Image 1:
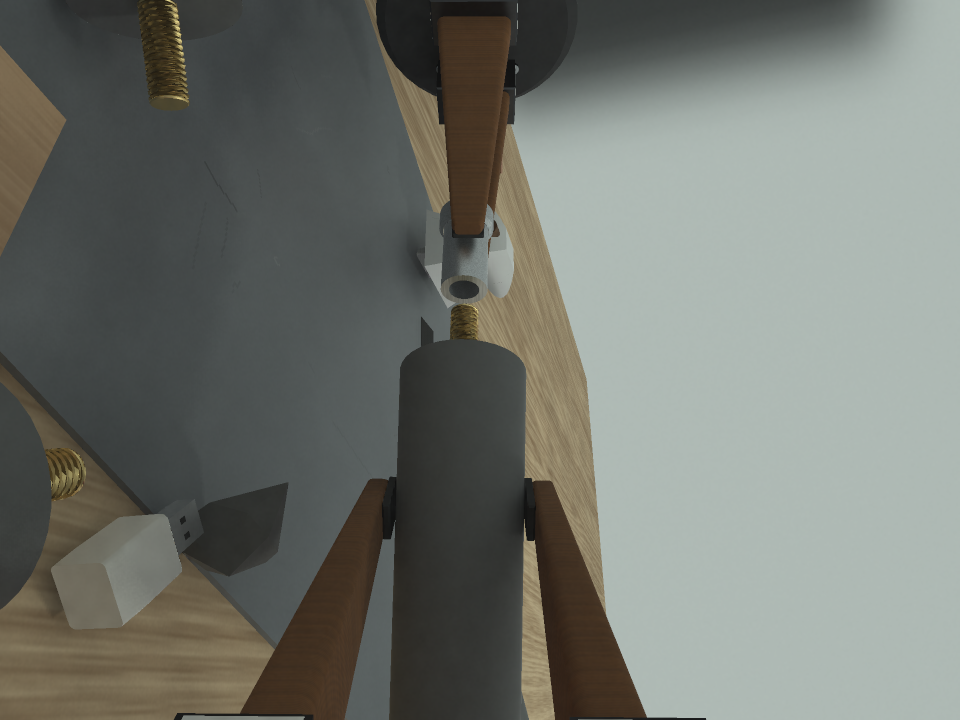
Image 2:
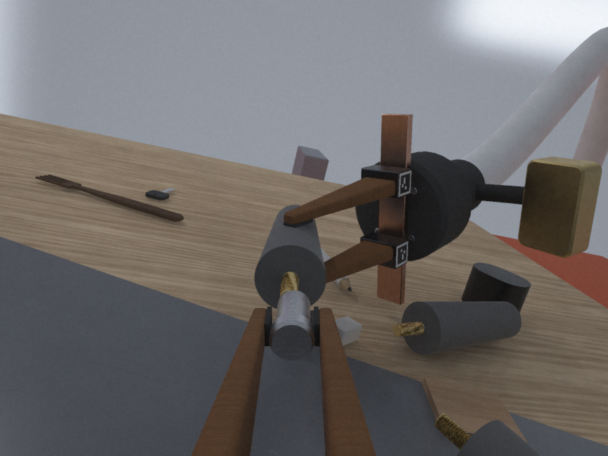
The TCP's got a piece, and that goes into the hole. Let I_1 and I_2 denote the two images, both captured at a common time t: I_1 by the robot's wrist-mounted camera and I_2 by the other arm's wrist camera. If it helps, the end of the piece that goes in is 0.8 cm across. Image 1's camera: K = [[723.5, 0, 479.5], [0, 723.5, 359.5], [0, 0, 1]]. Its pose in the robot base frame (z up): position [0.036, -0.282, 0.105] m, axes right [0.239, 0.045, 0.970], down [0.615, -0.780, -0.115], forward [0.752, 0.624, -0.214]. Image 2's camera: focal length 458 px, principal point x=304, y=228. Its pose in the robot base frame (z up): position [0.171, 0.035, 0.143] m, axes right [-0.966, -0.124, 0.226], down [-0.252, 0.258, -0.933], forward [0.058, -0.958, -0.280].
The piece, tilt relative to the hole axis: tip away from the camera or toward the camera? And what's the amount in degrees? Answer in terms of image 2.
away, 1 deg

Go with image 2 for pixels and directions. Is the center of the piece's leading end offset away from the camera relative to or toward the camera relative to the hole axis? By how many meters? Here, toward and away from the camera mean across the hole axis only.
toward, 0.0001 m

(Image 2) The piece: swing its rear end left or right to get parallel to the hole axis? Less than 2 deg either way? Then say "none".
none

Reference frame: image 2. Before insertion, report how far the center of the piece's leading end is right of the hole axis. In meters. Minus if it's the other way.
-0.0025

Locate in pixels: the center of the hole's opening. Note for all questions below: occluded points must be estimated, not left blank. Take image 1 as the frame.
x=464, y=289

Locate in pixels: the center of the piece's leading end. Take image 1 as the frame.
x=464, y=311

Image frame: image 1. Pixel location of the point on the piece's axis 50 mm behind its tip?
x=460, y=475

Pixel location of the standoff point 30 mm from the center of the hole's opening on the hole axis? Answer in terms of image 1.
x=460, y=380

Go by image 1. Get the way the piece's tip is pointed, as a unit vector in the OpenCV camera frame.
[0.01, -0.85, 0.53]

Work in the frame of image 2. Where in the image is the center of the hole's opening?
x=294, y=305

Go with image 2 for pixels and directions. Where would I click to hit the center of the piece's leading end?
x=288, y=298

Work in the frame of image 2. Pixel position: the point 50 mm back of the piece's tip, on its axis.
x=292, y=257

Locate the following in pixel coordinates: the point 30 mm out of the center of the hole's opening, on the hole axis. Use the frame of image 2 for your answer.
x=295, y=277

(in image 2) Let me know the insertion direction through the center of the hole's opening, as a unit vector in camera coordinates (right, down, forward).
[-0.01, 0.28, -0.96]

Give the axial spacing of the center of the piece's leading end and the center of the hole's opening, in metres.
0.0057 m

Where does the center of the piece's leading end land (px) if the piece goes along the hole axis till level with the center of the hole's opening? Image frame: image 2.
x=288, y=304

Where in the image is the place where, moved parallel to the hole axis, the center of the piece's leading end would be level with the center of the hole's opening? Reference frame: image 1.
x=465, y=295
